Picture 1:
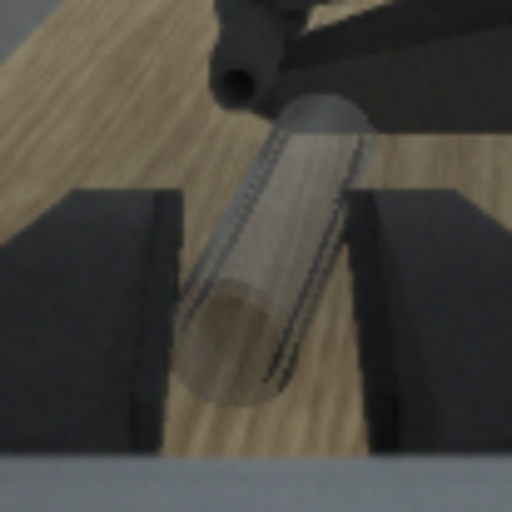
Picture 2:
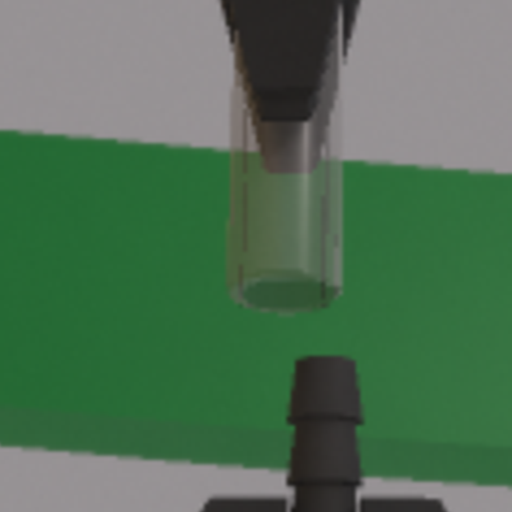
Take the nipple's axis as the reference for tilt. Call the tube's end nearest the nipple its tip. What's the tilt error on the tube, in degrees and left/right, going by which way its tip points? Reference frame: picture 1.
6.7° right
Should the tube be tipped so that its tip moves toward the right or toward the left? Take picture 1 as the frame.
Its tip should move toward the left.
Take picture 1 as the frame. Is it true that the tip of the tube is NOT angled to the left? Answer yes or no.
yes
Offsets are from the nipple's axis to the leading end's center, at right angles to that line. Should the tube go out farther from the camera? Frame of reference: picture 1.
No
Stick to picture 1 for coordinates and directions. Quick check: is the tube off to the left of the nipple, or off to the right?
It's off to the right.
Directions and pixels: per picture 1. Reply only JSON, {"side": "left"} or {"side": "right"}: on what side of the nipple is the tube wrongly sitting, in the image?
{"side": "right"}
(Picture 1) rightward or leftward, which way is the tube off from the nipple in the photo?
rightward
